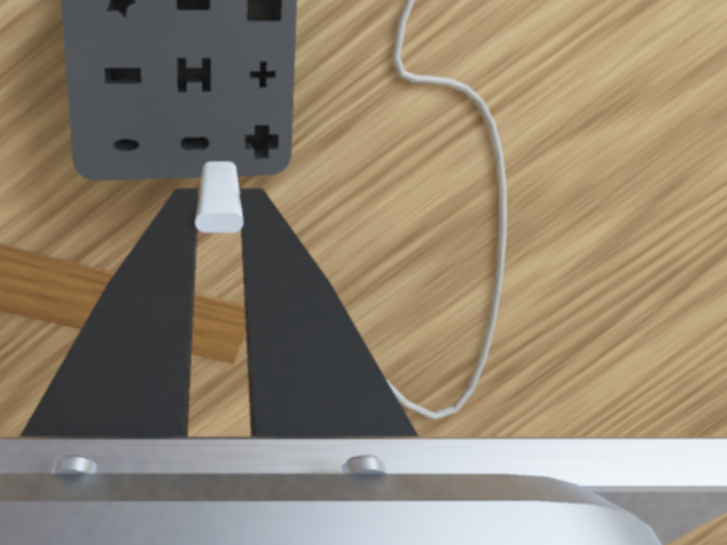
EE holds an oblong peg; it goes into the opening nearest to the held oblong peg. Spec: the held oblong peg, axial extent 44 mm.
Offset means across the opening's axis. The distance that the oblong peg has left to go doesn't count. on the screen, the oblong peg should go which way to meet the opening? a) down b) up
b

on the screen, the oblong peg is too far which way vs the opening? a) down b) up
a

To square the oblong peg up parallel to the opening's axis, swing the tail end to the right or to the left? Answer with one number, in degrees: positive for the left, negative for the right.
-6
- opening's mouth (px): (194, 143)
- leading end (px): (219, 169)
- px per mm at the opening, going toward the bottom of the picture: 2.6
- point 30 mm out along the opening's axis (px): (200, 164)

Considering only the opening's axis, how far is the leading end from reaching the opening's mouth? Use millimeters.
Can't tell exactly from nearly end-on: probably 13 to 31 mm. A side view would settle it.
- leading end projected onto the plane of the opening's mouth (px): (211, 150)
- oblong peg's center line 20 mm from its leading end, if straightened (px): (226, 188)
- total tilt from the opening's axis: 6 deg
